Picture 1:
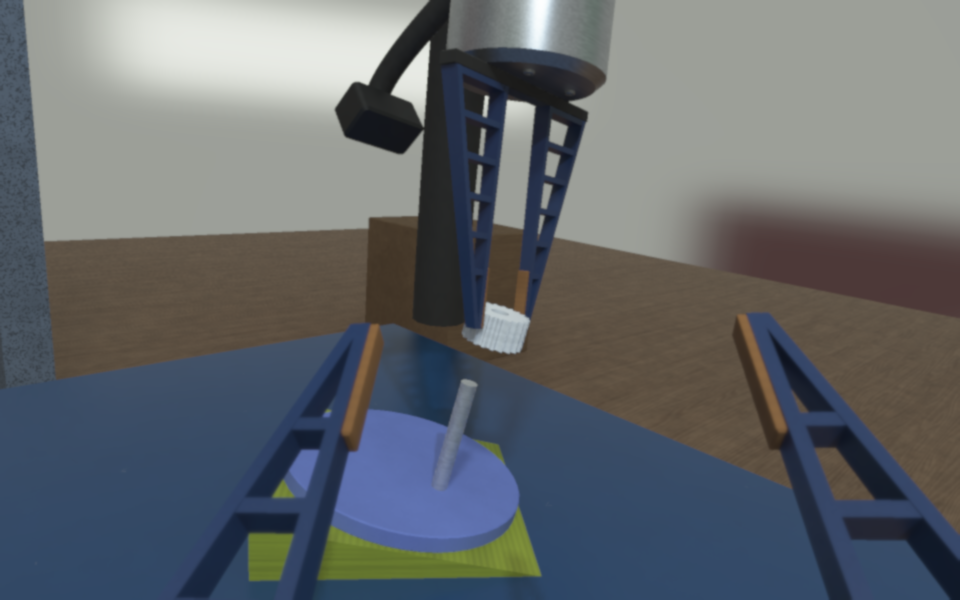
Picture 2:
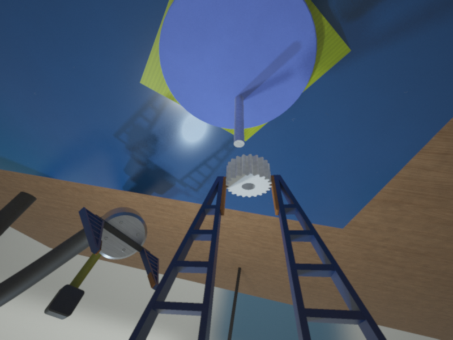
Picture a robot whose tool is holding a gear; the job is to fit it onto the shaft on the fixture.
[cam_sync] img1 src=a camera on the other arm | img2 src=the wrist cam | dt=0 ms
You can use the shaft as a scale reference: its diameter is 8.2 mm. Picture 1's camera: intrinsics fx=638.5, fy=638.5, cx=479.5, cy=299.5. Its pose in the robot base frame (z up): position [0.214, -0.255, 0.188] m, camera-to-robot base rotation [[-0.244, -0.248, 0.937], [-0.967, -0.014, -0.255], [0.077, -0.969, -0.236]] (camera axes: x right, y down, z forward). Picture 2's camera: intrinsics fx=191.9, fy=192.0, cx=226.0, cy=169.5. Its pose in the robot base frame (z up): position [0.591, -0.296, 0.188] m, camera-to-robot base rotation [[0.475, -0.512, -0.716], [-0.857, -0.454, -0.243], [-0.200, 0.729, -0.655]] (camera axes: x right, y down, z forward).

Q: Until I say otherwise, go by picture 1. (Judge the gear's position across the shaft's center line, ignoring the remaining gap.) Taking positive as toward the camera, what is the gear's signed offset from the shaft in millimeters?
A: -4 mm

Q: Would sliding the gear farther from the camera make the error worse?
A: Yes

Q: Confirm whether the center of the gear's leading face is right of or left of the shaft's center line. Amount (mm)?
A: 5 mm right

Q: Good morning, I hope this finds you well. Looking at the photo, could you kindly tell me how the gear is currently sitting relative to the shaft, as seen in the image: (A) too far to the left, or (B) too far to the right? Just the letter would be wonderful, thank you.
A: B
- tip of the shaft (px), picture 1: [469, 383]
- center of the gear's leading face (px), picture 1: [491, 341]
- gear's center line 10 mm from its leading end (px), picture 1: [497, 322]
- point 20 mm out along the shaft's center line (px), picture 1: [480, 345]
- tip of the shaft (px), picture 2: [239, 143]
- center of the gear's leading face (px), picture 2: [247, 167]
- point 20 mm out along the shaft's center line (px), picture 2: [238, 164]
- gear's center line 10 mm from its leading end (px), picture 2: [248, 179]
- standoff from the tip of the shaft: 22 mm
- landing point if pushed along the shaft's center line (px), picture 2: [247, 144]
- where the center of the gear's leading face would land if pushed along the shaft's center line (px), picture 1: [479, 382]
